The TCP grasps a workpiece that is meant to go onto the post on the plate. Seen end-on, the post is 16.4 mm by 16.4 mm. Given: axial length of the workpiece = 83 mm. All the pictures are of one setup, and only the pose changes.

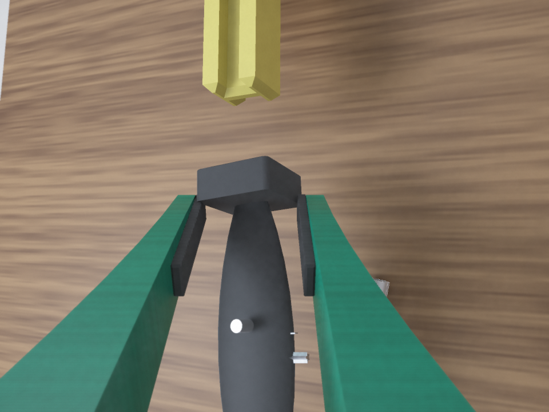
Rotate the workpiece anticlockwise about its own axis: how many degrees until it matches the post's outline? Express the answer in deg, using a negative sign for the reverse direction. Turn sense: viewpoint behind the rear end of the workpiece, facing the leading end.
-2

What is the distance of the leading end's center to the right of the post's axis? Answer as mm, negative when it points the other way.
3

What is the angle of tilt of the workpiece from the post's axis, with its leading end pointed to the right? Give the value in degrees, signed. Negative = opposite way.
-2

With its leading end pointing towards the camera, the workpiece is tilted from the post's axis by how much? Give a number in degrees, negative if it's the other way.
-7
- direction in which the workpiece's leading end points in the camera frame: [-0.04, -0.97, 0.23]

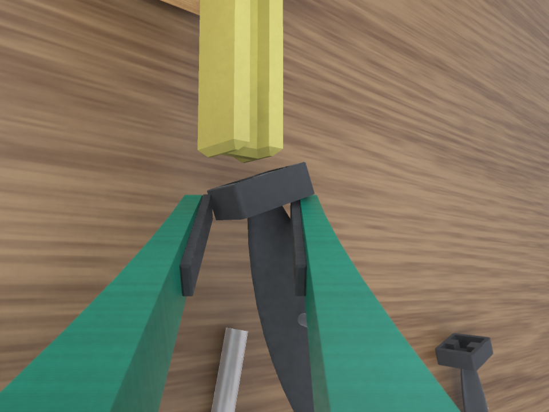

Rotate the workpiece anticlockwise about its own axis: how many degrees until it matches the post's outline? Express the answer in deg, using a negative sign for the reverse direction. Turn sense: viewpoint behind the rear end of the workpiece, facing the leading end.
-16

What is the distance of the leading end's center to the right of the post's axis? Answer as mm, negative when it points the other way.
4

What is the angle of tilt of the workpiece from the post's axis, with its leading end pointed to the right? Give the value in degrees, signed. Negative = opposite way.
-17

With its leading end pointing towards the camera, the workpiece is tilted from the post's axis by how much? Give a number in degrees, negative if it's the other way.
11
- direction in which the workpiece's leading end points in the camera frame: [-0.29, -0.95, -0.10]

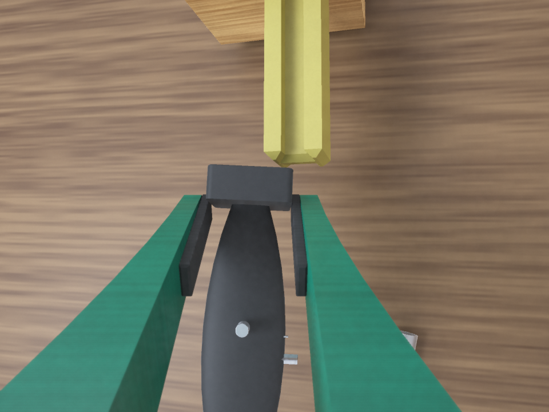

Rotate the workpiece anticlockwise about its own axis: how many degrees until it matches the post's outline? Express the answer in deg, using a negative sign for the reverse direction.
15

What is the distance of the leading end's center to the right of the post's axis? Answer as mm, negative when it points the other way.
-13

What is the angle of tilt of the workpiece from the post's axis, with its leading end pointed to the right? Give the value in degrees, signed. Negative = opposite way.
2

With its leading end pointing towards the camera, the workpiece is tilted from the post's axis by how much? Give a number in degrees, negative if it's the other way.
0
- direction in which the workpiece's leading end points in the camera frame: [0.05, -0.99, 0.11]

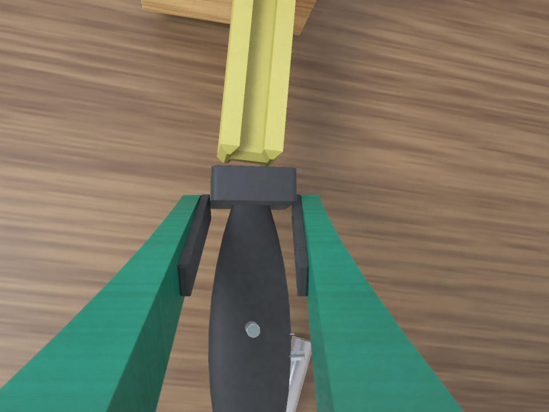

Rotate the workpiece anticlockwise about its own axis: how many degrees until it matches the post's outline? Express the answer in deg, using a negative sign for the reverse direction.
-2

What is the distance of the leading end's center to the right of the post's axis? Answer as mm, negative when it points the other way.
1

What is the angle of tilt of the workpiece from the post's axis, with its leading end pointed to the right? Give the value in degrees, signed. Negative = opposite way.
-5

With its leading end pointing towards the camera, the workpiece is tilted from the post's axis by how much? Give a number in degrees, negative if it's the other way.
1
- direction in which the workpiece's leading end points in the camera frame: [0.00, -0.99, 0.10]

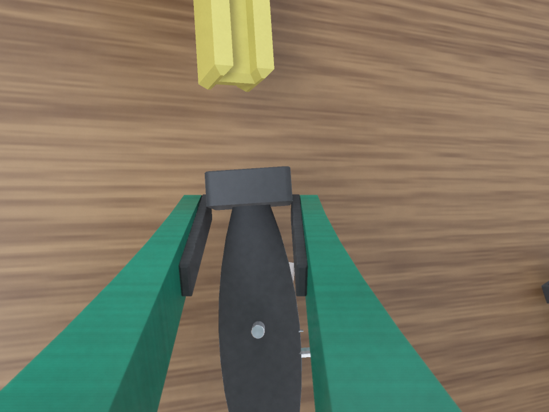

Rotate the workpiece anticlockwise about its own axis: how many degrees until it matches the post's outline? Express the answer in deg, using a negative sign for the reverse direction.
-23

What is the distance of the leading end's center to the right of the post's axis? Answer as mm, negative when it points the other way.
2

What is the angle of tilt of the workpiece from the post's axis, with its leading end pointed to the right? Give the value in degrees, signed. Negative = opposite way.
0

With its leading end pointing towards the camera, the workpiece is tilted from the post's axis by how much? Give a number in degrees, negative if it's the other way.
0
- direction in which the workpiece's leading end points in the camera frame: [-0.07, -1.00, 0.05]

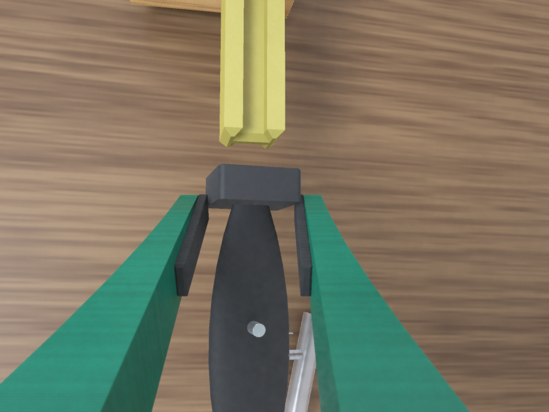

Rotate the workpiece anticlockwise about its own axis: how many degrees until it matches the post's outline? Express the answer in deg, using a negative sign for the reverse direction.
7

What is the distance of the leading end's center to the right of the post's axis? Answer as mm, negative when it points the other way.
0

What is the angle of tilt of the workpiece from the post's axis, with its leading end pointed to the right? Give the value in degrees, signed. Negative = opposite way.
0

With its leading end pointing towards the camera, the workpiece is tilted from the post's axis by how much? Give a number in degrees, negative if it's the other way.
0
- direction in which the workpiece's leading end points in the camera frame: [0.00, -0.99, 0.11]

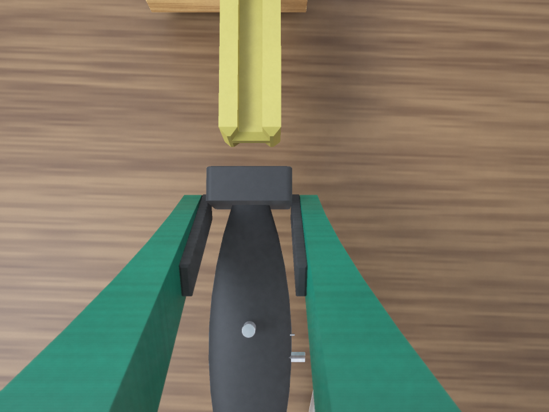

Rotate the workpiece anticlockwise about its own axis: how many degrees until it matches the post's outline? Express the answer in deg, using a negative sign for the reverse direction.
0

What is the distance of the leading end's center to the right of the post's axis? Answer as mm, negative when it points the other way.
0

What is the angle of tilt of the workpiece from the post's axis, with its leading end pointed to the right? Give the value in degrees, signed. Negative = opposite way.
0

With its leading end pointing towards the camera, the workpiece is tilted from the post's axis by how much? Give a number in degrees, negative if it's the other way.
0
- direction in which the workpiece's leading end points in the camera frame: [0.00, -0.99, 0.10]

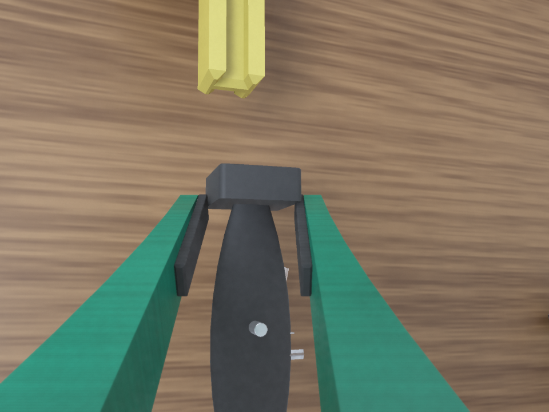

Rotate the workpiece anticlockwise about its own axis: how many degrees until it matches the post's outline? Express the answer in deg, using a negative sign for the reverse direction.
-2

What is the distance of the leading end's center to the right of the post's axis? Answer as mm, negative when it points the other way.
6

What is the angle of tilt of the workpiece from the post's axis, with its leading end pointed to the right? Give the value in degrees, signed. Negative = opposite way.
0

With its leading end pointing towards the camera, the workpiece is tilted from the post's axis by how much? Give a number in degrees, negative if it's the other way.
0
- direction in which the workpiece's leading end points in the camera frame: [-0.01, -0.99, 0.12]
